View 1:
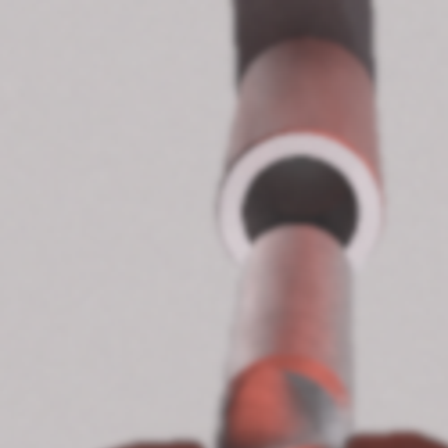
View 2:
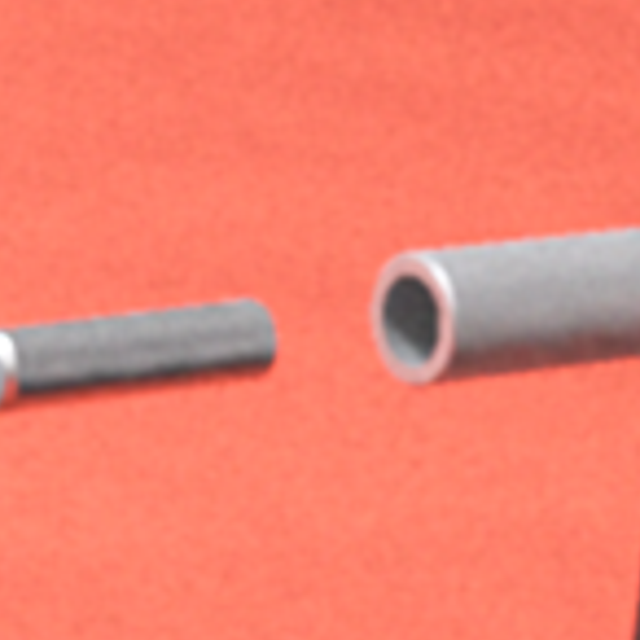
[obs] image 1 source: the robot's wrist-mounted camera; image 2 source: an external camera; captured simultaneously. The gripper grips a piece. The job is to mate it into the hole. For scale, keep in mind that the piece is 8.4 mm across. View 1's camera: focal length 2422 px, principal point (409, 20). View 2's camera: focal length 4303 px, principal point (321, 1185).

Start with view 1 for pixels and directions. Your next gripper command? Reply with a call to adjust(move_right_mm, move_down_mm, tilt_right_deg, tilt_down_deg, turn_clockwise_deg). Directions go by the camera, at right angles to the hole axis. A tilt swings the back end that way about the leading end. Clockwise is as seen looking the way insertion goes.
adjust(0.0, 0.0, 0, 0, 0)
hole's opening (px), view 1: (300, 212)
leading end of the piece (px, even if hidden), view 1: (296, 277)
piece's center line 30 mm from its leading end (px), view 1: (287, 401)
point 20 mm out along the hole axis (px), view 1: (296, 275)
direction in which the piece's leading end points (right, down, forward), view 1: [-0.03, -0.15, 0.99]
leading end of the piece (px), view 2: (259, 338)
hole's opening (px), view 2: (411, 320)
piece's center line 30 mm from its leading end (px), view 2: (23, 368)
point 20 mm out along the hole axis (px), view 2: (263, 338)
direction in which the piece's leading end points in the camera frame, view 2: [0.77, -0.22, 0.60]
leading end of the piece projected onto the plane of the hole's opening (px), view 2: (410, 320)
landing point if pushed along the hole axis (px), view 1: (300, 213)
